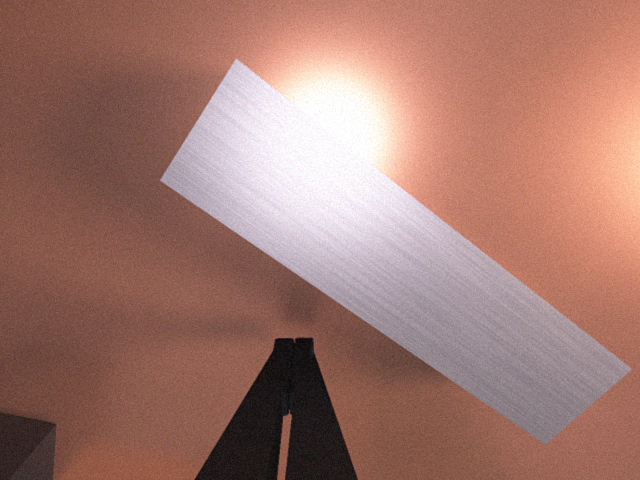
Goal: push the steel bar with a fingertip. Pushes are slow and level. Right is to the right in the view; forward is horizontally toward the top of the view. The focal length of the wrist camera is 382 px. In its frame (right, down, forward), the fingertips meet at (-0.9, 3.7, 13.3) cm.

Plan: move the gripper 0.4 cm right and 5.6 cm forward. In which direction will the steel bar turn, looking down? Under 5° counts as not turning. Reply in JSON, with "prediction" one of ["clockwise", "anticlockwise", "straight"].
{"prediction": "clockwise"}
